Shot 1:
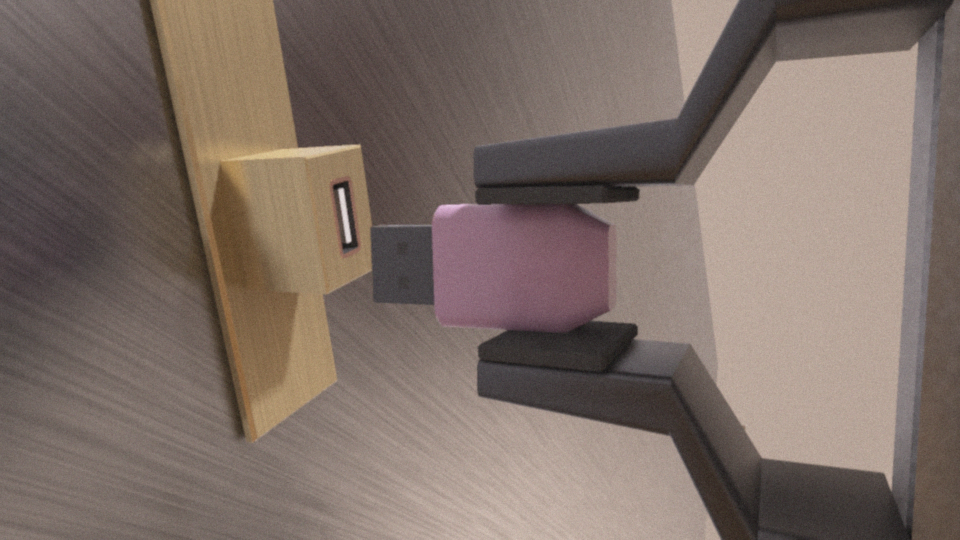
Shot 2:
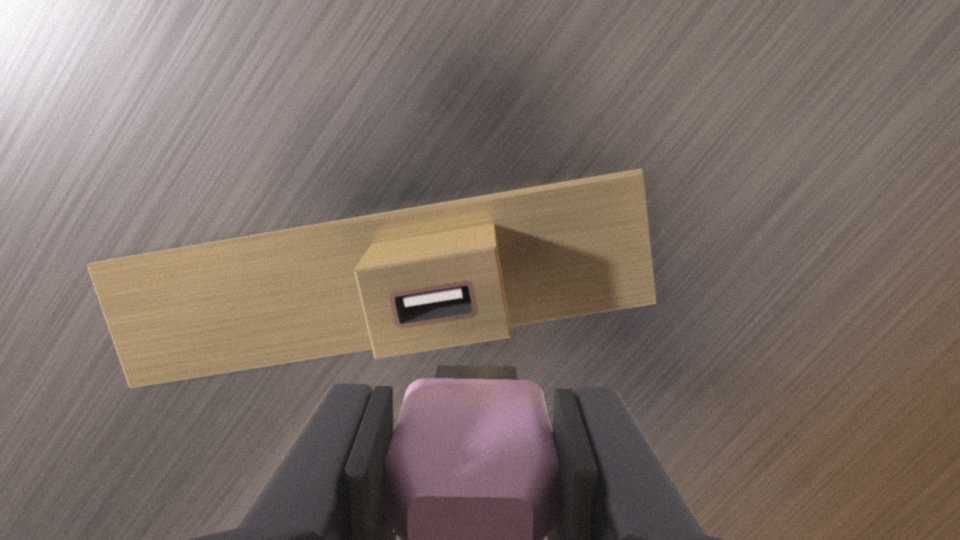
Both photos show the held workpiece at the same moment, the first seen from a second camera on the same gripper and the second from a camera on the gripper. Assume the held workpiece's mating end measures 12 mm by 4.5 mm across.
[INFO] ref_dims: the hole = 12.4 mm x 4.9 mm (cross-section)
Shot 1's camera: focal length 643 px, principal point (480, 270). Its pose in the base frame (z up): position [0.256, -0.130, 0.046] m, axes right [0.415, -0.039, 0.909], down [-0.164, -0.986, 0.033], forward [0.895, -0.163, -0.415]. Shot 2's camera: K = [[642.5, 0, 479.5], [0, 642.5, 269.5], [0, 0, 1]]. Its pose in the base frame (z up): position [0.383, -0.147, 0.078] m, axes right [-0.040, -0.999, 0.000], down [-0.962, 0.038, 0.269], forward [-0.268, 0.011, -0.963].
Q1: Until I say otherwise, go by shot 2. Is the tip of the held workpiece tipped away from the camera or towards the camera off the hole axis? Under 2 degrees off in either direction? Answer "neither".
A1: Away
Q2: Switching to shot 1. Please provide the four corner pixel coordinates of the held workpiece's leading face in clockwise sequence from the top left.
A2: (368, 226), (383, 225), (386, 298), (372, 303)
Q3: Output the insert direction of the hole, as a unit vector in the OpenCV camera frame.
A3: [-0.91, -0.03, 0.42]
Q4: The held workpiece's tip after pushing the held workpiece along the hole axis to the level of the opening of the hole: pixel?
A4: (319, 261)
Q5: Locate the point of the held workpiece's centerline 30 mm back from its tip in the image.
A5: (562, 266)
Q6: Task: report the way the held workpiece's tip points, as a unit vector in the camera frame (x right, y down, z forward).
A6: [-0.93, -0.02, 0.36]
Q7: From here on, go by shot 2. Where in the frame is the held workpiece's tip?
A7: (475, 379)
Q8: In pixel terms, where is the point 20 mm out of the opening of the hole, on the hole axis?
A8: (423, 352)
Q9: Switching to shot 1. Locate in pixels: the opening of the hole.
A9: (345, 217)
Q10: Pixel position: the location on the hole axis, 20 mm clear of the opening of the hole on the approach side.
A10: (446, 217)
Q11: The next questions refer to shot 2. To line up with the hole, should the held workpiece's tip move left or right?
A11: Left
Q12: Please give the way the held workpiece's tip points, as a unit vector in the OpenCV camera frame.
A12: [0.01, -0.21, 0.98]
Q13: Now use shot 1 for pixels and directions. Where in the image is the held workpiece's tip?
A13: (377, 263)
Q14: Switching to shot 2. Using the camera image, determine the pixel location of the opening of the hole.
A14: (433, 304)
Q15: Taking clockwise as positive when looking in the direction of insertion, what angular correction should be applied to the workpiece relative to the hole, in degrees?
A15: -11°
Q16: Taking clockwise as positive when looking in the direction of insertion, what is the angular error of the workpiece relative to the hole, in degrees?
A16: 11°
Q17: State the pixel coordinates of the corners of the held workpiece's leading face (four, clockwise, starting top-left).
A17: (435, 364), (516, 365), (515, 394), (435, 392)
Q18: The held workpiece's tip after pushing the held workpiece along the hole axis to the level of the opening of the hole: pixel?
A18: (476, 349)
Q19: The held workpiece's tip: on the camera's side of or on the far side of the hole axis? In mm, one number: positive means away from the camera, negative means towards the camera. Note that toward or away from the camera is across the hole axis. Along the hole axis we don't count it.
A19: 7
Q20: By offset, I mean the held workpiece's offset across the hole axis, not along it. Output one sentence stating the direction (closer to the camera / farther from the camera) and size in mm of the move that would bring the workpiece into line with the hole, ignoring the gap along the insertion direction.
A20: Move it 7 mm closer to the camera.
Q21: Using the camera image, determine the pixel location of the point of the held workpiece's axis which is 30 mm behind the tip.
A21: (471, 487)
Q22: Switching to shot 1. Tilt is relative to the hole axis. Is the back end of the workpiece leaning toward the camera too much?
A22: No
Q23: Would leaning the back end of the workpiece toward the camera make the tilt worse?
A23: No
